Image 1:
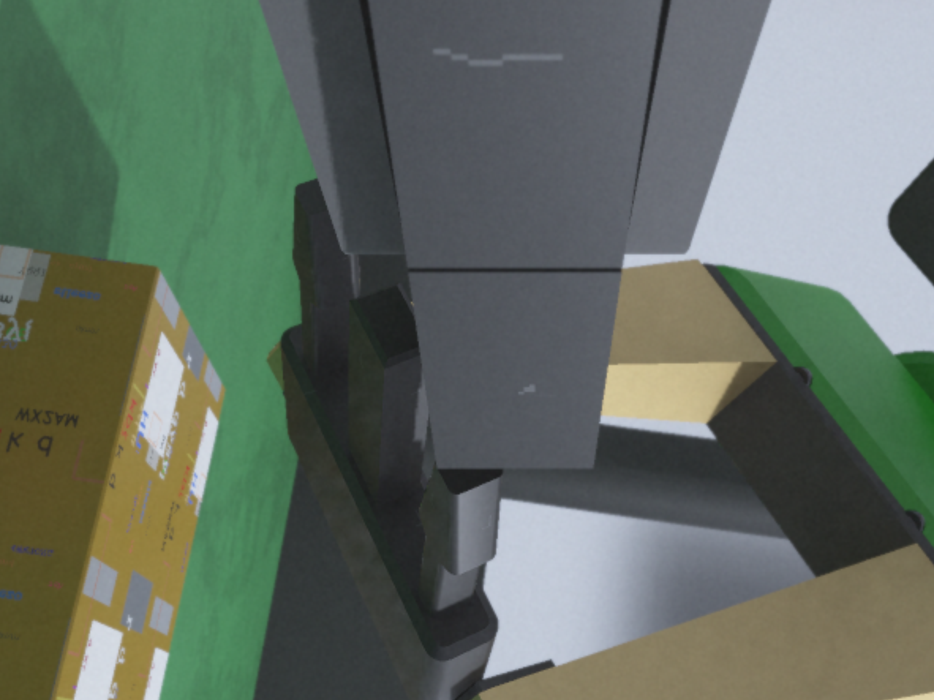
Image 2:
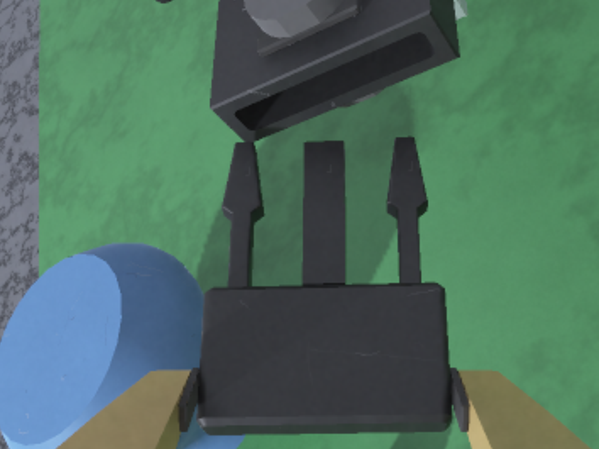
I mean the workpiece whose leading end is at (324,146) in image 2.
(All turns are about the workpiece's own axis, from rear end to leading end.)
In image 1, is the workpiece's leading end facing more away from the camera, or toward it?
Toward
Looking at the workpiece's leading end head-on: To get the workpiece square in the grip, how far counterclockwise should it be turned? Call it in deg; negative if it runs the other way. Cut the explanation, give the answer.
3
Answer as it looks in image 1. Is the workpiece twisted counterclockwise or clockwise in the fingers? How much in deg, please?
Clockwise, 3°
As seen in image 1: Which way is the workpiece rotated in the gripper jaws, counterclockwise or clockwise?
Clockwise
